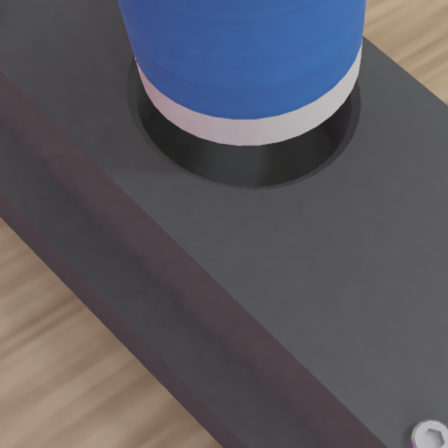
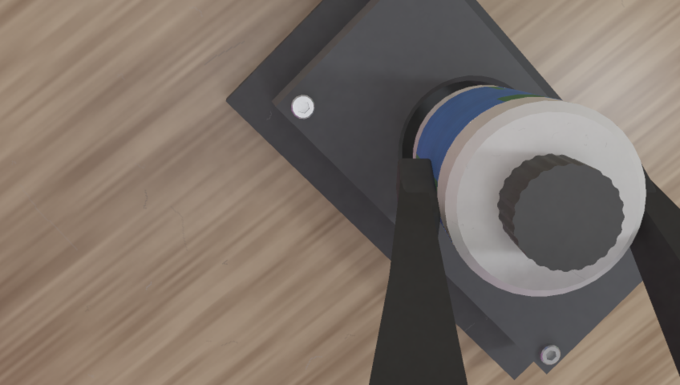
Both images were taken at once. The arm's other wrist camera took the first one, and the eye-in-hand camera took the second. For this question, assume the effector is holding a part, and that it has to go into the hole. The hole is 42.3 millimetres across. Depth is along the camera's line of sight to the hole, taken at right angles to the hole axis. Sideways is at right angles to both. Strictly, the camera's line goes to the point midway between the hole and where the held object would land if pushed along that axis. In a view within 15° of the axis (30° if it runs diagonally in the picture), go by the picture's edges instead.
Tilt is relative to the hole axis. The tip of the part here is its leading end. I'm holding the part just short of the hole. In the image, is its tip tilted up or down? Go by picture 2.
Up
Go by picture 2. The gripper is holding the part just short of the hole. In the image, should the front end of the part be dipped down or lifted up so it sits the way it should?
down
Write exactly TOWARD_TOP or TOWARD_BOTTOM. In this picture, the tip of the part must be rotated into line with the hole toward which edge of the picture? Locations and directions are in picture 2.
TOWARD_BOTTOM
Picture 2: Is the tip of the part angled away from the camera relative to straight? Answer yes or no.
yes
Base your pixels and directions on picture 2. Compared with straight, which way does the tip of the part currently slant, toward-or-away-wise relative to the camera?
Away from the camera
